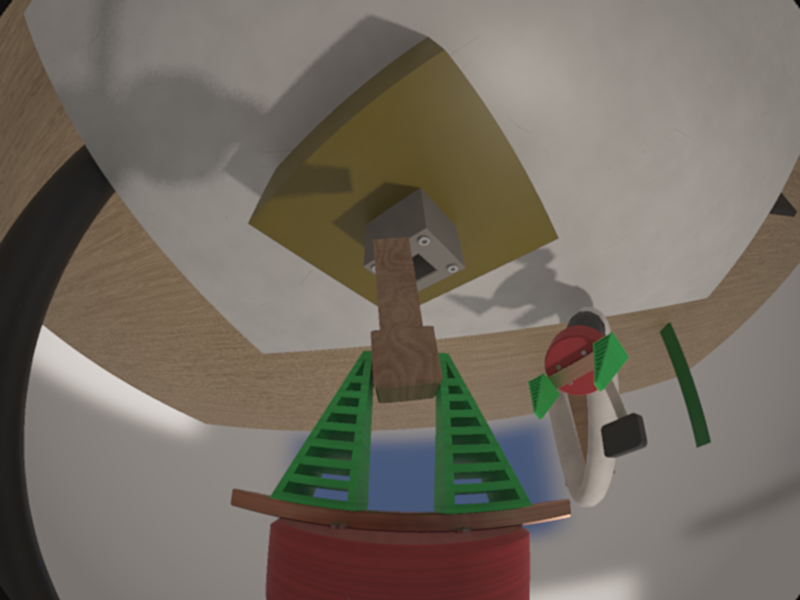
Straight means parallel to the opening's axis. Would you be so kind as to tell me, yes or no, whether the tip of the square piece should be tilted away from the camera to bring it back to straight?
Yes
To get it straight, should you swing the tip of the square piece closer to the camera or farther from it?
farther
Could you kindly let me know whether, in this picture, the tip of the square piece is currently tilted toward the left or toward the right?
The tip is tilted toward the left.
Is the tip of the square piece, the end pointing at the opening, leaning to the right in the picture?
No
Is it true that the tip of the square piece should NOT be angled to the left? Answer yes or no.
yes
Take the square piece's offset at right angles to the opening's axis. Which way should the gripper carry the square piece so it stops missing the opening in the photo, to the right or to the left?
It should carry it to the right.
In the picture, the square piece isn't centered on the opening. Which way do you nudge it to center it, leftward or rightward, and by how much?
Rightward, 12 mm
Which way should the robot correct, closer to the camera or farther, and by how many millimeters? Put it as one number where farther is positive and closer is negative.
+32 mm
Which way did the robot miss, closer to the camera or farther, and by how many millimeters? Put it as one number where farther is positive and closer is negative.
-32 mm
